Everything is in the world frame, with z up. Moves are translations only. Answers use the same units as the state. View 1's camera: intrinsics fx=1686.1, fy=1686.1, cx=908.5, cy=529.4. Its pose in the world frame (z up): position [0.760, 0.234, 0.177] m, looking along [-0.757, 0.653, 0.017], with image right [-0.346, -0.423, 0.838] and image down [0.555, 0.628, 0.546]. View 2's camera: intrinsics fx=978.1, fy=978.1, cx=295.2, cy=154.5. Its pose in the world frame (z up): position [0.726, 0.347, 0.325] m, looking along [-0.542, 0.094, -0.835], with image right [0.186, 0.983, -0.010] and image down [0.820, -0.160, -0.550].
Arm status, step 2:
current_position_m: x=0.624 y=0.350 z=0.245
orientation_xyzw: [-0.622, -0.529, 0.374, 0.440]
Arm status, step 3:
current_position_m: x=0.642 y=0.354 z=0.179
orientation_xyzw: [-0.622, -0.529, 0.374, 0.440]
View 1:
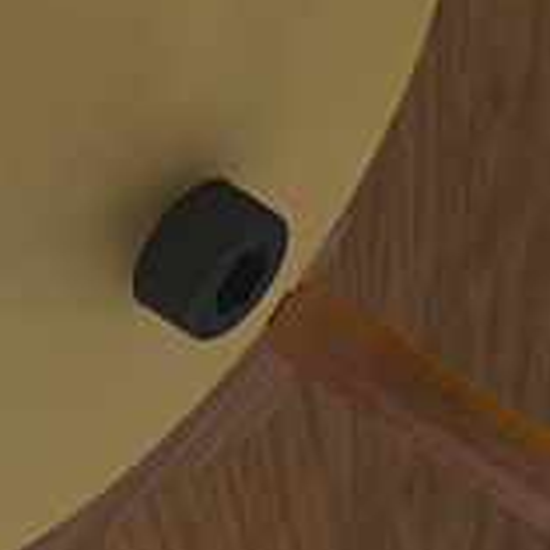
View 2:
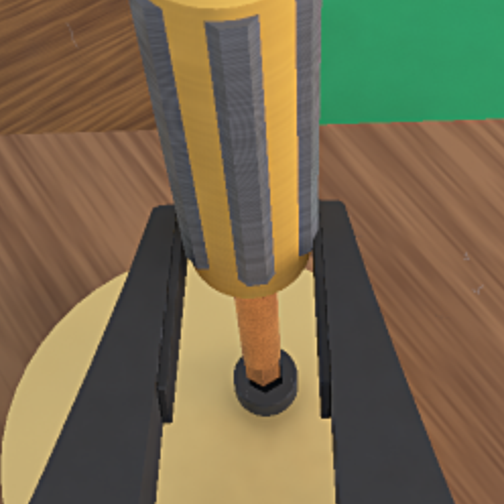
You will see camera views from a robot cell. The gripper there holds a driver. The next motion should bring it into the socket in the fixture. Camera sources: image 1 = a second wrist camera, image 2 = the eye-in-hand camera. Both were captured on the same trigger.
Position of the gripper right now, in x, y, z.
x=0.642 y=0.354 z=0.179

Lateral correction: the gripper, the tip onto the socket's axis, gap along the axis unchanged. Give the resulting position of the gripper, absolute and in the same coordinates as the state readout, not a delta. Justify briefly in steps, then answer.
Now at x=0.642 y=0.354 z=0.179
Move by x=-0.001 y=0.000 z=0.000
x: 0.642 - 0.001 = 0.641
y: 0.354 + 0.000 = 0.354
z: 0.179 + 0.000 = 0.179
Answer: x=0.641 y=0.354 z=0.179
